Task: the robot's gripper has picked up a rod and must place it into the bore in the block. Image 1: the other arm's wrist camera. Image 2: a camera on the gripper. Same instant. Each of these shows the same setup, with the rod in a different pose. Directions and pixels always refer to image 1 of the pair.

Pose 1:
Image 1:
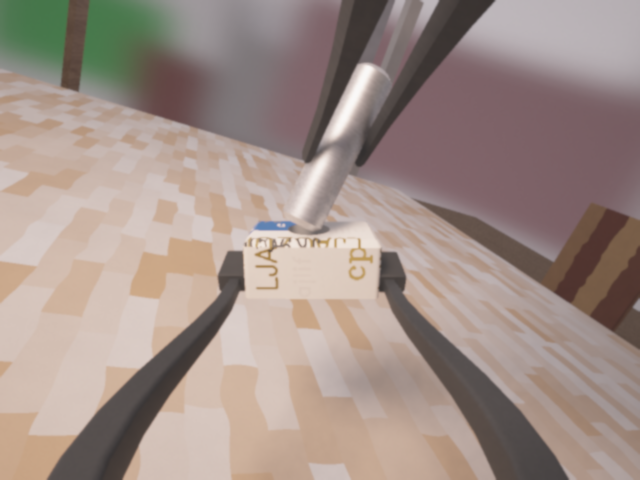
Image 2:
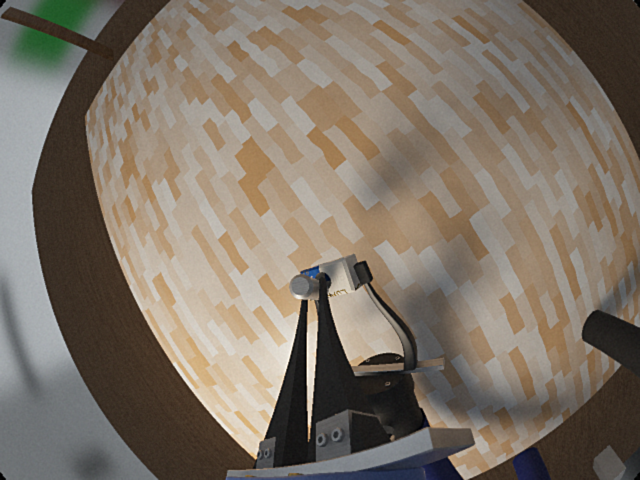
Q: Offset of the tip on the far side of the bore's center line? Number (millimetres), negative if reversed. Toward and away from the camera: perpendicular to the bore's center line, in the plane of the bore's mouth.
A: -6.4
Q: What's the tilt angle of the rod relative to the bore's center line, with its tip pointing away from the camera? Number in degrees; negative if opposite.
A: -15

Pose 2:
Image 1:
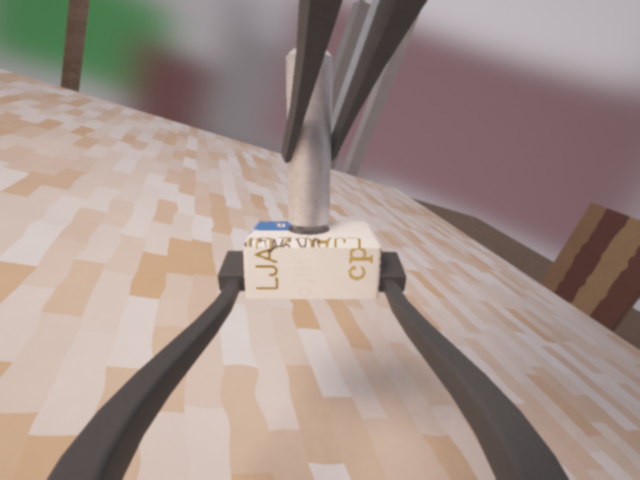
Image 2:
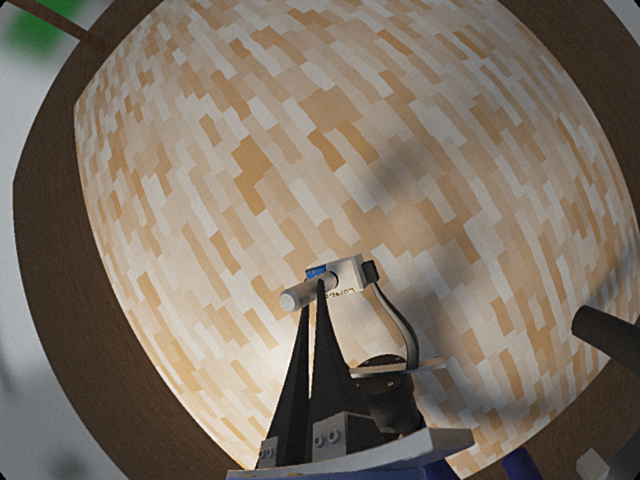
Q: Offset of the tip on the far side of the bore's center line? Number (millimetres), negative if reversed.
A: 0.0
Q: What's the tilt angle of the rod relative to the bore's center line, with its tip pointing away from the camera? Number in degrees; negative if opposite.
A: 0

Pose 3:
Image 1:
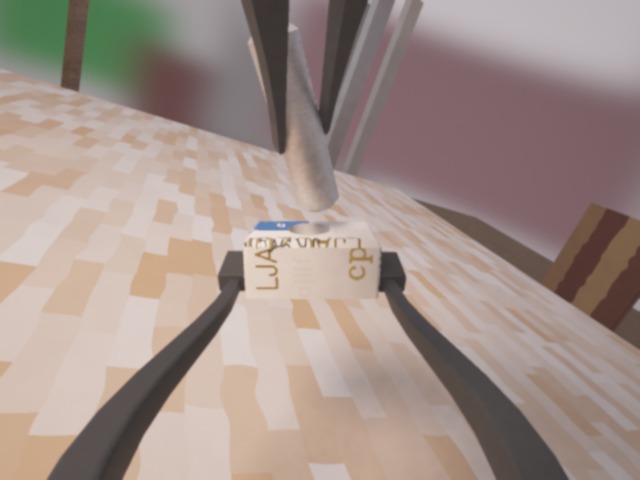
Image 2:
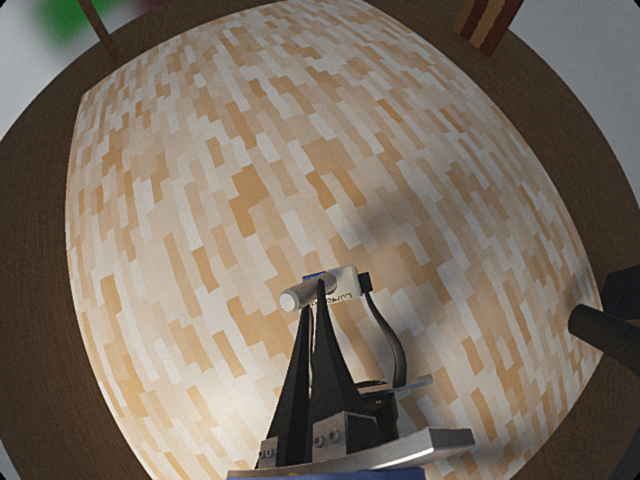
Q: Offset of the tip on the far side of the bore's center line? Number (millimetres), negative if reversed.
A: 2.7
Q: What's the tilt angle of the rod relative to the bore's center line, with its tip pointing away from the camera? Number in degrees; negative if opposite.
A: 15
